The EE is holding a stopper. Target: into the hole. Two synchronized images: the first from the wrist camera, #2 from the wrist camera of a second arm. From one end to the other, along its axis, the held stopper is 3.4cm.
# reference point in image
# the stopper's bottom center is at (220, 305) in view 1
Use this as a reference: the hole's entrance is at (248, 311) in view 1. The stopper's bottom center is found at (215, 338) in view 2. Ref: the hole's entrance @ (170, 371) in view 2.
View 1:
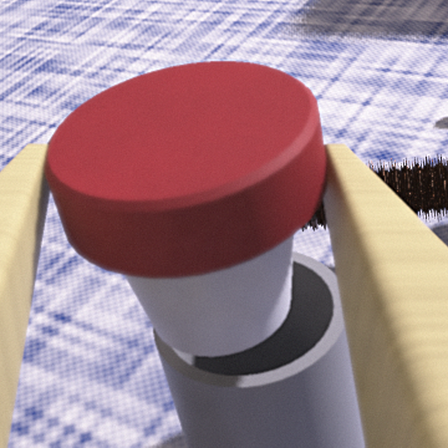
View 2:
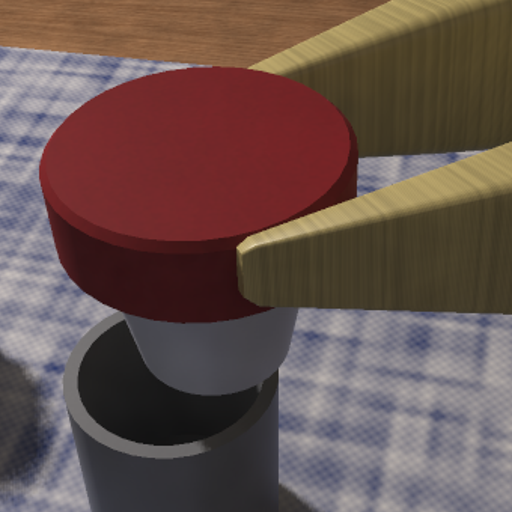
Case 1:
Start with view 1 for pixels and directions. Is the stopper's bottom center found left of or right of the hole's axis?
left
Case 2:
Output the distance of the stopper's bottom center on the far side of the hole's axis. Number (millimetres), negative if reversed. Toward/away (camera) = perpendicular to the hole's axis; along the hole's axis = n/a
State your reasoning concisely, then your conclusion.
View 1: bottom at (220, 305), hole at (248, 311)
View 2: bottom at (215, 338), hole at (170, 371)
Let g be the gap along the axis, d the offset away from view 1's camera, and s the offset to the right in view 1
s ≈ -4.2 mm
In view 1 it looks 1.9 mm out along the axis: 0.74 g + 0.67 d + 0.01 s = 1.9
In view 2 it looks 7.2 mm across the axis (right is positive): -0.95 d - 0.33 s = 7.2
Solving: g = 8.2 mm, d = -6.1 mm
So: -6.1
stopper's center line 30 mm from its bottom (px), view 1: (183, 148)
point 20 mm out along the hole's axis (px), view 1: (227, 219)
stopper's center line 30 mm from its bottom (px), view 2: (199, 172)
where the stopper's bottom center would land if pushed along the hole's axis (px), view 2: (217, 375)
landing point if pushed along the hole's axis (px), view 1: (229, 341)
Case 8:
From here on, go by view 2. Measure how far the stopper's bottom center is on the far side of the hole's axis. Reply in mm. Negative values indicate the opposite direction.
-1.8
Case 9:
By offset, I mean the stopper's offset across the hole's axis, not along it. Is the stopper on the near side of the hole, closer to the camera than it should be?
Yes
